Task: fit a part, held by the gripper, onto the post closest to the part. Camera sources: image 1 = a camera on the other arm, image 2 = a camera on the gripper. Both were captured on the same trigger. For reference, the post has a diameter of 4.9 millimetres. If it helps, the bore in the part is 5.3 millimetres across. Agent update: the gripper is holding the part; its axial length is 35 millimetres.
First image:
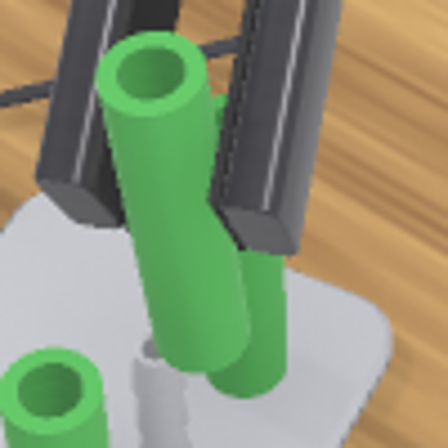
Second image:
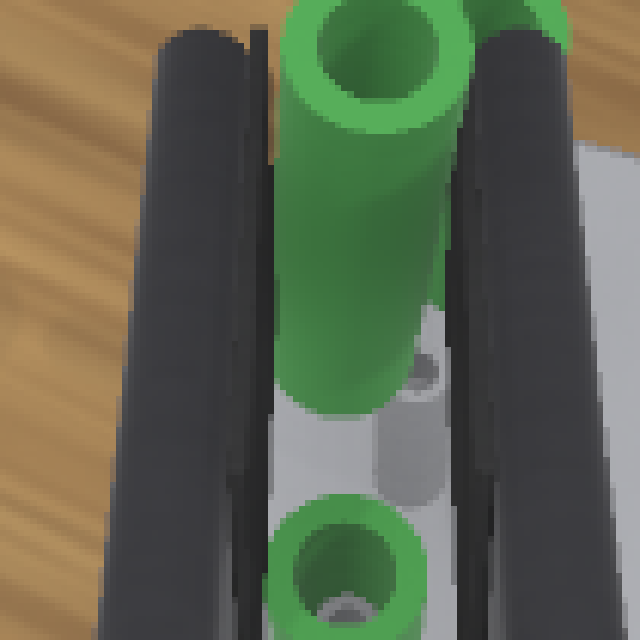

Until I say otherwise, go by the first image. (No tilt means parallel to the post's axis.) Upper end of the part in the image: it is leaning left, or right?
left
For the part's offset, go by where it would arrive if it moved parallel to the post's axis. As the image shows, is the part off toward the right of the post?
Yes
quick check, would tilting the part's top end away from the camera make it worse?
no
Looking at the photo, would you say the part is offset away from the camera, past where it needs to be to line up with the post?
No
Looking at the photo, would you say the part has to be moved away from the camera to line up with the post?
Yes
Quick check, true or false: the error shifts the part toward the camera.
True
